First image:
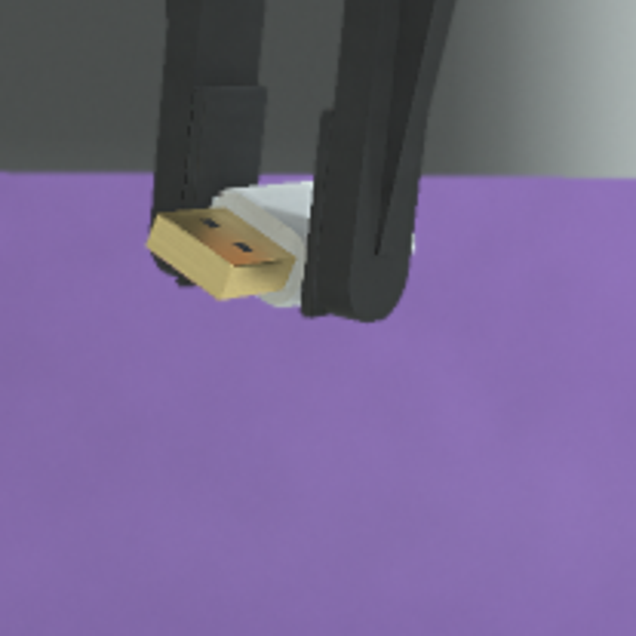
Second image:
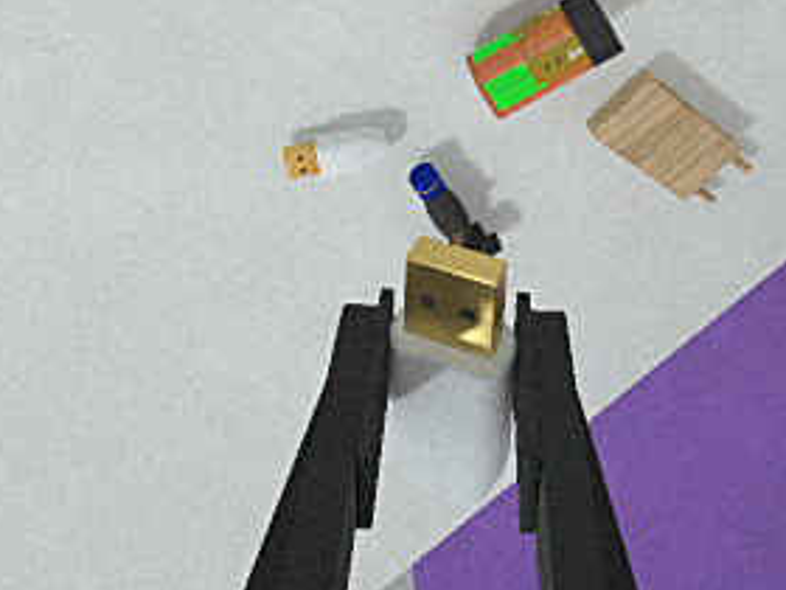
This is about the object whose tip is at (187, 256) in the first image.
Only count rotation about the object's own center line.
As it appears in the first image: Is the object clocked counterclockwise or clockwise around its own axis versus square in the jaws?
clockwise

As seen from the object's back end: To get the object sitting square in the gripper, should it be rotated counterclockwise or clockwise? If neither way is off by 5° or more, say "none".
clockwise

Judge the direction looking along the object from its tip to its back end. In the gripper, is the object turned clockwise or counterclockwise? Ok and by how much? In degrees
clockwise, 20°

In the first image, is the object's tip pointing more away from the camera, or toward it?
toward

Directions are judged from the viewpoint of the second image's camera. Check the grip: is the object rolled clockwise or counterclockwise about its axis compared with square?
clockwise

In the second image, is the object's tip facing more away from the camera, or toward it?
toward
